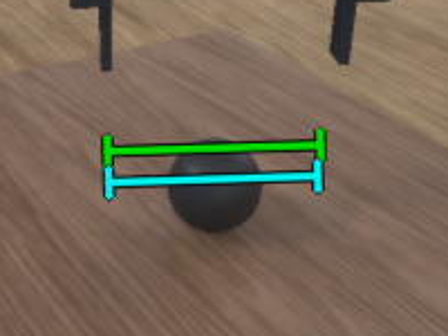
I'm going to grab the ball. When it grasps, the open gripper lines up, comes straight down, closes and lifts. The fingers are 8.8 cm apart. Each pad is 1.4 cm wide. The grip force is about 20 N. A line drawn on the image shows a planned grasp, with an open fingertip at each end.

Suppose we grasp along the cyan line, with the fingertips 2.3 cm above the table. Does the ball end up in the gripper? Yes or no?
Yes
